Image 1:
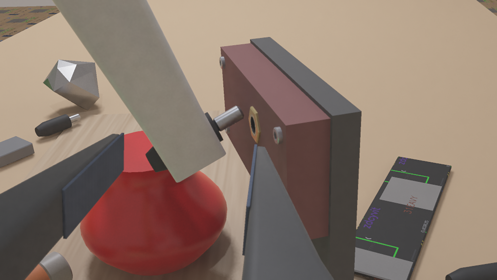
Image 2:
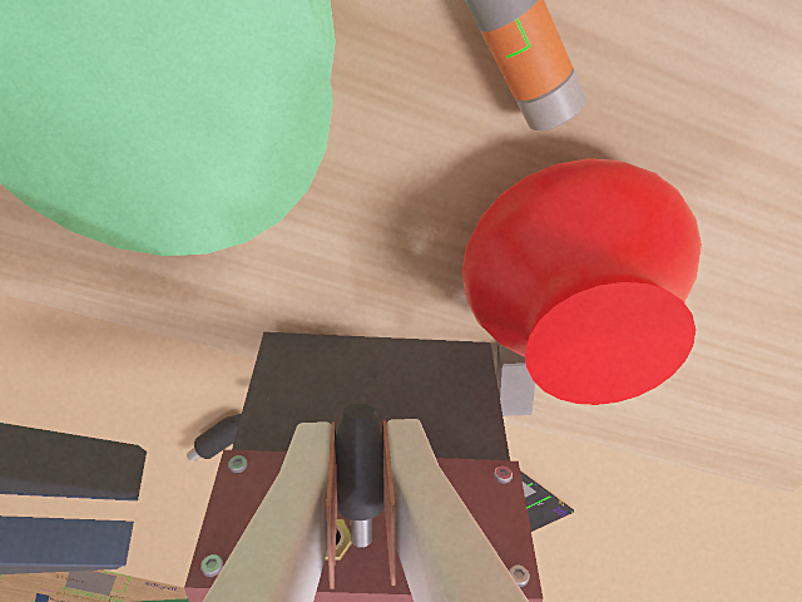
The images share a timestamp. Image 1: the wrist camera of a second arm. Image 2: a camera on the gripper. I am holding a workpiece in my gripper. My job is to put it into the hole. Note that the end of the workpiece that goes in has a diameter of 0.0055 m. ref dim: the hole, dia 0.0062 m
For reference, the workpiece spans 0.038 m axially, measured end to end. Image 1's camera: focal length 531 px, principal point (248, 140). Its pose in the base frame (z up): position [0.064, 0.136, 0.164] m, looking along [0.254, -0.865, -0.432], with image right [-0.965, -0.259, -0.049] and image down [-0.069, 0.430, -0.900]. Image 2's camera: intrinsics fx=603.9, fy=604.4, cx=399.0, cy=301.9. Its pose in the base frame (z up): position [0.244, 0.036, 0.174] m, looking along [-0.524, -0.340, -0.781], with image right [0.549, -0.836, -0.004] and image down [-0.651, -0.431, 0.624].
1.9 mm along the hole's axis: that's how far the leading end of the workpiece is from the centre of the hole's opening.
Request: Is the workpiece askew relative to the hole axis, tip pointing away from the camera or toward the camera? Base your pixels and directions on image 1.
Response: Toward
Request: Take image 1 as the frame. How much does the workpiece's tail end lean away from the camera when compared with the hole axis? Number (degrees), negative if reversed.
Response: 6
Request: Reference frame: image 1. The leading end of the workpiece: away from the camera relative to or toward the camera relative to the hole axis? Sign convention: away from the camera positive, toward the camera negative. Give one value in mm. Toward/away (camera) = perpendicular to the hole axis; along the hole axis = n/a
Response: 7.1
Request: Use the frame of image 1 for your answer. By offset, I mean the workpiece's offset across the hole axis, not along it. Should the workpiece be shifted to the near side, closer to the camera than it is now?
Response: Yes
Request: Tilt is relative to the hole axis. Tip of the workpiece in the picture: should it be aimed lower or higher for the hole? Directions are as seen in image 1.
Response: lower
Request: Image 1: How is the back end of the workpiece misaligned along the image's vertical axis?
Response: Tilted down
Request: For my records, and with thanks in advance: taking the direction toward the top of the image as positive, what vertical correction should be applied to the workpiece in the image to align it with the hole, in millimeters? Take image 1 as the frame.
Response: -5.6 mm
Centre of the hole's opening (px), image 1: (253, 125)
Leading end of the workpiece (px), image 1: (241, 111)
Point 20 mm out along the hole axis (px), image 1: (197, 133)
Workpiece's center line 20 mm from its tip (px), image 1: (193, 138)
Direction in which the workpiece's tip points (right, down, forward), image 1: [0.86, -0.50, 0.08]
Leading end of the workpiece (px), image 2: (361, 542)
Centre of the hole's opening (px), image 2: (328, 537)
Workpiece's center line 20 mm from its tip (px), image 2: (360, 475)
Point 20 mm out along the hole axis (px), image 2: (327, 492)
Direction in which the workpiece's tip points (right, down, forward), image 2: [0.00, 0.96, 0.29]
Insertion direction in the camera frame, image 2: [-0.06, 0.78, 0.62]
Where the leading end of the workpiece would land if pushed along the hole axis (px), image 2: (361, 546)
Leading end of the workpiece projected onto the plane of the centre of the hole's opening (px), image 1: (246, 110)
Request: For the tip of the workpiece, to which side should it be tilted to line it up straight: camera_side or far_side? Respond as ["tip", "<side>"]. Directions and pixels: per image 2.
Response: ["tip", "far_side"]
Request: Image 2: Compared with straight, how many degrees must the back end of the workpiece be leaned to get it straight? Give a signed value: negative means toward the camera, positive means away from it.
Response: -22°
